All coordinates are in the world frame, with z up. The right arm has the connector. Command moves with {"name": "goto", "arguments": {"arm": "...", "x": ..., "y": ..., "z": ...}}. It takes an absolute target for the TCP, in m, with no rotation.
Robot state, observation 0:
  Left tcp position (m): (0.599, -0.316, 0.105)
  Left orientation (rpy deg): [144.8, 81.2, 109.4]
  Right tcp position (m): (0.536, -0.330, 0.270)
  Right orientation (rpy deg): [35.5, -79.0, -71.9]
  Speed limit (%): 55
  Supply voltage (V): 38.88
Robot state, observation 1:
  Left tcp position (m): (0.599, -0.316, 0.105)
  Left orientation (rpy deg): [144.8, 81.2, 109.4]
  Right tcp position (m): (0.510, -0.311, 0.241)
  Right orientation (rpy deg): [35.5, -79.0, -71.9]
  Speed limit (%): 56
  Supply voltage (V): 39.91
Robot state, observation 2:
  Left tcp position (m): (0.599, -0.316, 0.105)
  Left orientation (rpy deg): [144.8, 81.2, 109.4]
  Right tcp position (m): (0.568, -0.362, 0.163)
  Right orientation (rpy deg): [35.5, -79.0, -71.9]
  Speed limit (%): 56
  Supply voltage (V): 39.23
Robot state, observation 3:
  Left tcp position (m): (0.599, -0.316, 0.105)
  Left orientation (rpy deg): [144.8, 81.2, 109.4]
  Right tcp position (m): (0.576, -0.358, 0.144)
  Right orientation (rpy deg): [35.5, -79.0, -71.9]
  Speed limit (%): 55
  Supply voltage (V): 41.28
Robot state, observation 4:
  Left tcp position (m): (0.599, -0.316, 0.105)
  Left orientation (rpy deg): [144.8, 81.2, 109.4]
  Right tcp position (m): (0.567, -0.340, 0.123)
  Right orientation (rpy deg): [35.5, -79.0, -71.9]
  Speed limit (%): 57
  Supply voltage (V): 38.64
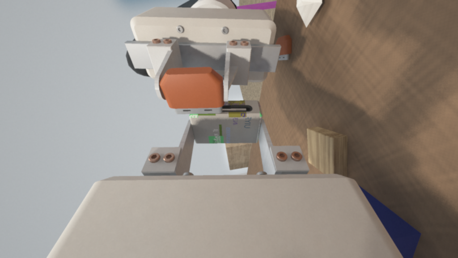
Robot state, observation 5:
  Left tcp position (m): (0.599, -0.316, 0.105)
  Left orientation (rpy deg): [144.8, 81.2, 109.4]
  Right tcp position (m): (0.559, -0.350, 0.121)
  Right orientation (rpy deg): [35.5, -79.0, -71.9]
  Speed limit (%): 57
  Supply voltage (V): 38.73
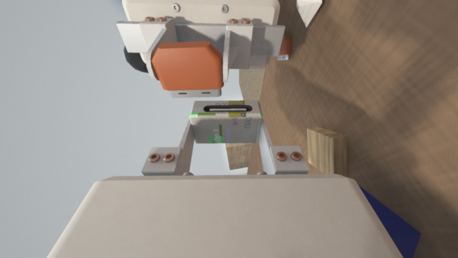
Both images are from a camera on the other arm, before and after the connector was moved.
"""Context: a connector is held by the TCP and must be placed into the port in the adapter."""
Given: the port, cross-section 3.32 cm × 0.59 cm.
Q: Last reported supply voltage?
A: 38.73 V
